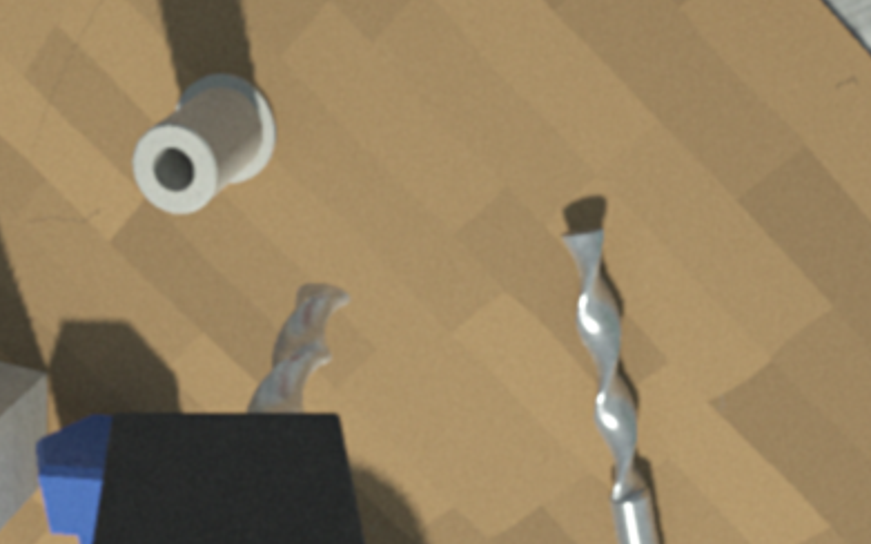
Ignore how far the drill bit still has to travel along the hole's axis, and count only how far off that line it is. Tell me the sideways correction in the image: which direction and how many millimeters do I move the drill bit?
Left, 37 mm

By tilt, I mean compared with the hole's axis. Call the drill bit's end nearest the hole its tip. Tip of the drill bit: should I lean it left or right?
Right.

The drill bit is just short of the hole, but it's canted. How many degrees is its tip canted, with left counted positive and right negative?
+9°
